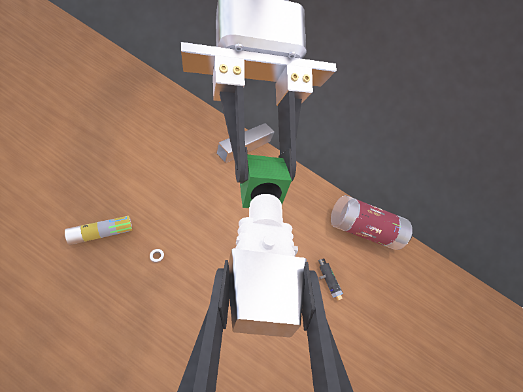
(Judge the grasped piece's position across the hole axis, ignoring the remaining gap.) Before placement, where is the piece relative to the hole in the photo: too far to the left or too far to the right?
It's too far to the left.

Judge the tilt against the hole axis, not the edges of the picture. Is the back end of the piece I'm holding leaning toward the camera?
Yes.

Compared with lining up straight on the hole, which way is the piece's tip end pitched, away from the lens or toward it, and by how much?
Away from the lens, 4°

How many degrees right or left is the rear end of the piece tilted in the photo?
8° left.

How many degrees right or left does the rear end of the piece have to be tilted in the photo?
8° right.
